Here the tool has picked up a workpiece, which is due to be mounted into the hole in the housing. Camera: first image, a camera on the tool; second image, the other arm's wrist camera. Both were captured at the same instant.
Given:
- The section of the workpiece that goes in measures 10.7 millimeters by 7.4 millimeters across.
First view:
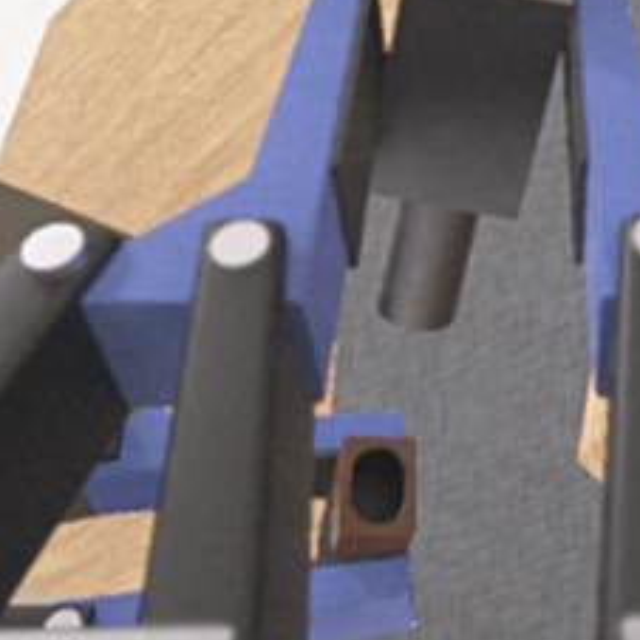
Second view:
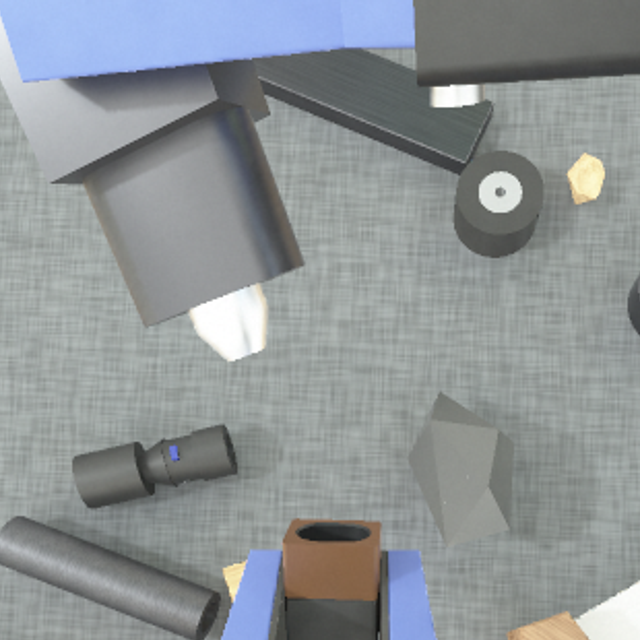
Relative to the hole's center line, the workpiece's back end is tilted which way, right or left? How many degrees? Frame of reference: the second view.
20 deg left
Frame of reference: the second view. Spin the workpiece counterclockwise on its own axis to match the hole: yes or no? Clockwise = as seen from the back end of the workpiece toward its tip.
yes
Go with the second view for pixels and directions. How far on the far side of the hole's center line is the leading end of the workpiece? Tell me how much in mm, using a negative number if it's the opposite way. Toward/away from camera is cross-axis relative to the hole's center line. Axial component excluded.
2
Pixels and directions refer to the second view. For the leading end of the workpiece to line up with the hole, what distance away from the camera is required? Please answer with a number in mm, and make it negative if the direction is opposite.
-2
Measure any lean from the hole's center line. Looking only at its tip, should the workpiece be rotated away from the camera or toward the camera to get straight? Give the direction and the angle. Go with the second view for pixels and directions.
Away from the camera, 4°
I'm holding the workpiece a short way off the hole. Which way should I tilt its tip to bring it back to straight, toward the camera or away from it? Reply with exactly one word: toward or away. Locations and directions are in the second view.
away
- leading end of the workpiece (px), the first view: [411, 319]
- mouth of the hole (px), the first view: [379, 484]
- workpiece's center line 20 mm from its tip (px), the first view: [438, 195]
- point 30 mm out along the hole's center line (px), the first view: [415, 383]
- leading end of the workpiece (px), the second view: [246, 354]
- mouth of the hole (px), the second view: [333, 532]
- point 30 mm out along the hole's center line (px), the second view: [331, 321]
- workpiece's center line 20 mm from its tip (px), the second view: [184, 197]
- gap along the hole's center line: 25 mm
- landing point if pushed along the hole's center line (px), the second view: [257, 529]
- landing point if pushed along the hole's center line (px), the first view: [382, 407]
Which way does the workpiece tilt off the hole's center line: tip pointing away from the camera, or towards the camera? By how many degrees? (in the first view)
19 deg towards
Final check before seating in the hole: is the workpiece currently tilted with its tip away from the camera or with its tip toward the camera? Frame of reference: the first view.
It is tilted with its tip 19° toward the camera.
